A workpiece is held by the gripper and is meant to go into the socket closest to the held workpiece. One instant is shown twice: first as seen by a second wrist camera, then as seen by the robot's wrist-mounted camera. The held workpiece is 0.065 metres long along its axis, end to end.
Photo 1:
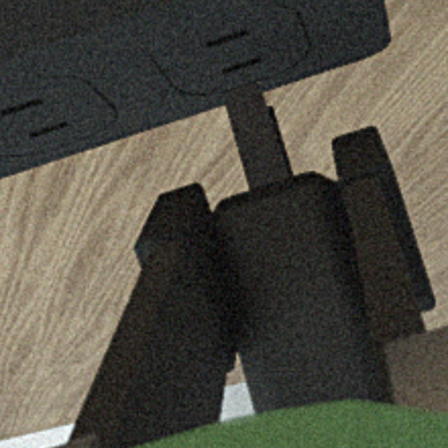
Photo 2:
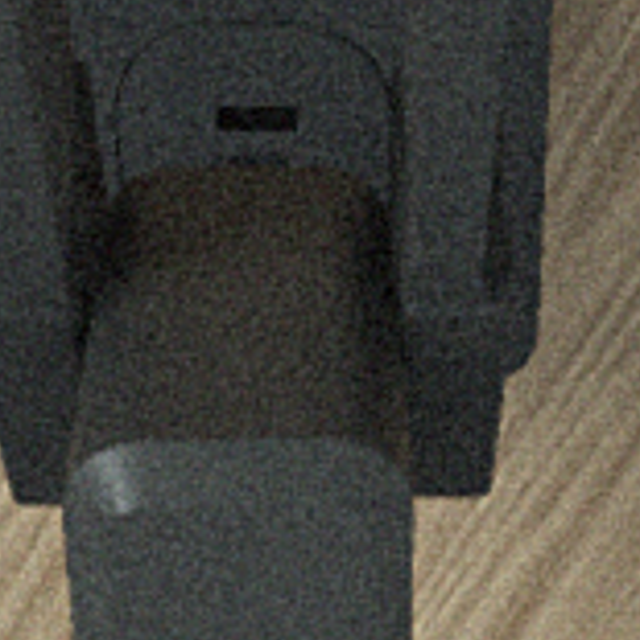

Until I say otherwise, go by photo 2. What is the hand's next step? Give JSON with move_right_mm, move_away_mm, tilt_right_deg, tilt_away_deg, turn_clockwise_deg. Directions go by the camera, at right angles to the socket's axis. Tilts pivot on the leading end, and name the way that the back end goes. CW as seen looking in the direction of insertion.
{"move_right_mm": 0.0, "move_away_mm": -0.2, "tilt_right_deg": 0, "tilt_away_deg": 0, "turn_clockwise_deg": 0}
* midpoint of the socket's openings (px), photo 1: (234, 52)
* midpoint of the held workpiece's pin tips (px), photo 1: (248, 99)
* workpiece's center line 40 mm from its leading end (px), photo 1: (315, 330)
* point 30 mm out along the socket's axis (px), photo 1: (283, 218)
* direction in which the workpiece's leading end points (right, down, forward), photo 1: [-0.27, -0.92, 0.29]
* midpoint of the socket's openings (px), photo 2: (258, 182)
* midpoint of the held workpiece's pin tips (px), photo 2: (256, 225)
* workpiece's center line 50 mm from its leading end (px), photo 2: (248, 536)
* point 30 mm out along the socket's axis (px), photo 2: (253, 338)
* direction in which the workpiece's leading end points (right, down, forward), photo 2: [-0.12, -0.54, 0.83]
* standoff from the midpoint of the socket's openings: 8.6 mm
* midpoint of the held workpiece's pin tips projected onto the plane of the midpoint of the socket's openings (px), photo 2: (257, 184)
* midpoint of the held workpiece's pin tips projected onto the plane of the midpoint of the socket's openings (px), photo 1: (234, 53)
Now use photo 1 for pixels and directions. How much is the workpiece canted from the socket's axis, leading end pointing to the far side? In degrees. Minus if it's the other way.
0
